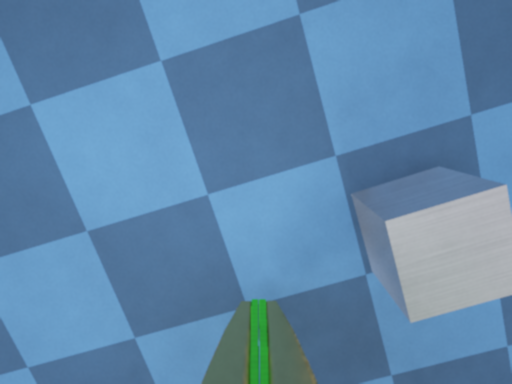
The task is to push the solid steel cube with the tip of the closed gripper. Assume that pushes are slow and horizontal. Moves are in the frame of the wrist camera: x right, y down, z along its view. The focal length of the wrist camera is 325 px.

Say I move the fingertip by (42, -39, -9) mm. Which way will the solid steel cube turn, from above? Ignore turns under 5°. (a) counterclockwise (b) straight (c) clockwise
c
